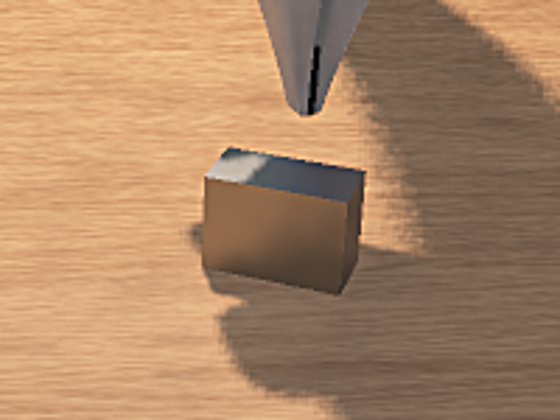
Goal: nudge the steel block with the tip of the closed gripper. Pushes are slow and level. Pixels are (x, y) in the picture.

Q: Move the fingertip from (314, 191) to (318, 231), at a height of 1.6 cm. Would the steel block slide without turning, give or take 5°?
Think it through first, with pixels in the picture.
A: In the picture, it goes mostly down.
The center of mass is at (282, 219). Projected to the push's height, it's at (282, 228).
The push's line passes right of the center of mass.
Pushing down, right of the center of mass, turns it clockwise.
Answer: No.
